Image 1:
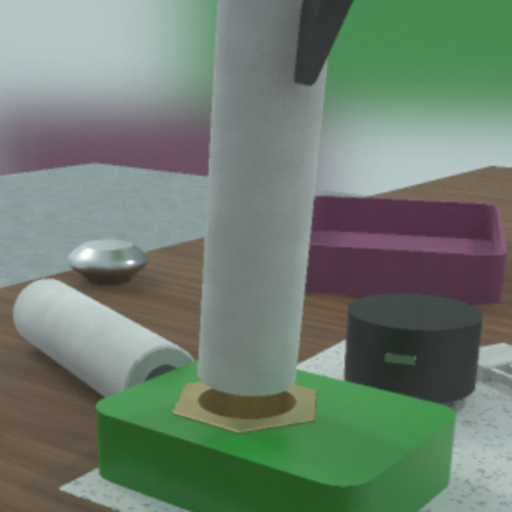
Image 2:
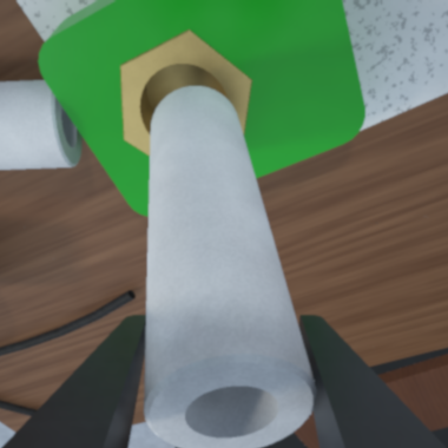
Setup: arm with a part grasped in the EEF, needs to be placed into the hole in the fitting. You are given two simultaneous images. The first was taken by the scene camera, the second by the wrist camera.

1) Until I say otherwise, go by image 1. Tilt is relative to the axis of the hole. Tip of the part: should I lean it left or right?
Right.
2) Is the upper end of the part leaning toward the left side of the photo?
No
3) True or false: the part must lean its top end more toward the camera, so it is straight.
False
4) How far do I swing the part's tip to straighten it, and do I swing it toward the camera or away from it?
4°, toward the camera
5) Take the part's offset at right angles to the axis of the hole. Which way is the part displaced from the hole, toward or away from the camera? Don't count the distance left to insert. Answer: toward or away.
toward
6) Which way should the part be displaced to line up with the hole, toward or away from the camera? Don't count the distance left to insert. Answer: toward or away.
away
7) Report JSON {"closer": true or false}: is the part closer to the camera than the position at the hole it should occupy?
{"closer": true}
